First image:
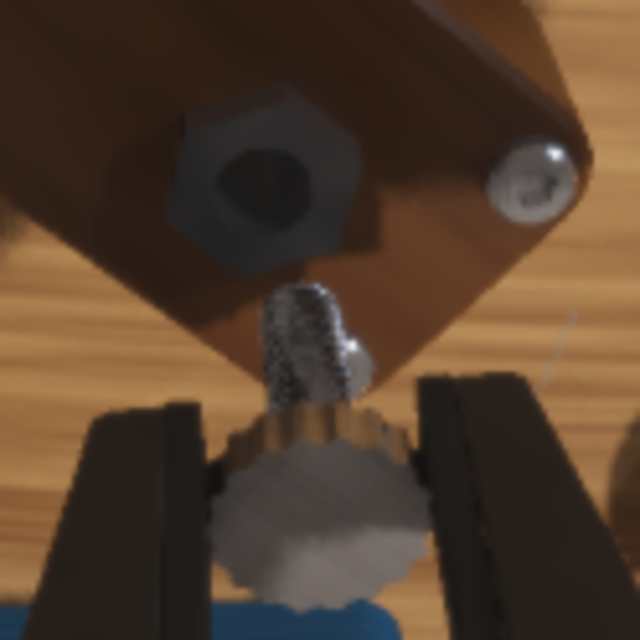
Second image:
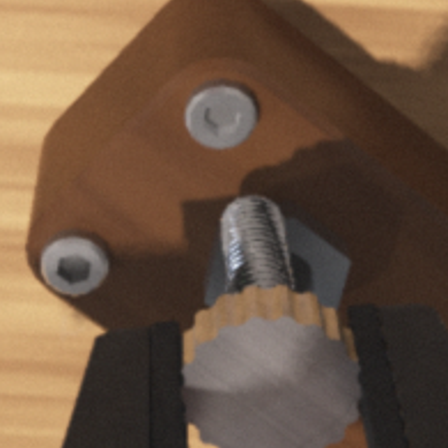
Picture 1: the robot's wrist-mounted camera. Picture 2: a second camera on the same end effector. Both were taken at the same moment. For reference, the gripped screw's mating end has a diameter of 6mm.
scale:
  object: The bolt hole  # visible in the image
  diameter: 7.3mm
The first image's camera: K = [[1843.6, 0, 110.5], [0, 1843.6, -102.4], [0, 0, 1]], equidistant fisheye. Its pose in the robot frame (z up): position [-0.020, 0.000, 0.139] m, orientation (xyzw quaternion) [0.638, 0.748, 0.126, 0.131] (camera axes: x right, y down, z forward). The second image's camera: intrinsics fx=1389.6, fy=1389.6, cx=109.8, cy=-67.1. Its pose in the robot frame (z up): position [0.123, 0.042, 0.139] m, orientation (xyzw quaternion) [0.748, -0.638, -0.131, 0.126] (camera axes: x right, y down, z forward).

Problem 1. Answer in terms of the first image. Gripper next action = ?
Shift the gripped screw 1.9 mm to the left and 9.0 mm toward the viewer. Then push it straight in.
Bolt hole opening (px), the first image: x=263, y=192
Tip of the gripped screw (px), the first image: x=300, y=314
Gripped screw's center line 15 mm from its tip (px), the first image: x=312, y=438
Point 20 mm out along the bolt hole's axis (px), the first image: x=275, y=350
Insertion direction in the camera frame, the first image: [0.04, -0.36, 0.93]
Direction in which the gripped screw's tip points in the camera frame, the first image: [0.04, -0.36, 0.93]
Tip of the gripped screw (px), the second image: x=252, y=221
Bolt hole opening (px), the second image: x=277, y=282
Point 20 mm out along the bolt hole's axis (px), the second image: x=295, y=421
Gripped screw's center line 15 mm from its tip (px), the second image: x=263, y=319
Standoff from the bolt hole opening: 2.8 mm
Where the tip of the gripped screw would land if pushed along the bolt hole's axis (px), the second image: x=250, y=205
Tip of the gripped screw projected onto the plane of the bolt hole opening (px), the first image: x=298, y=293
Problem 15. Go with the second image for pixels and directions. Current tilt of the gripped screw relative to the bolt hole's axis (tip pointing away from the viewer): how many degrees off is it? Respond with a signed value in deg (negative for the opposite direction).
0
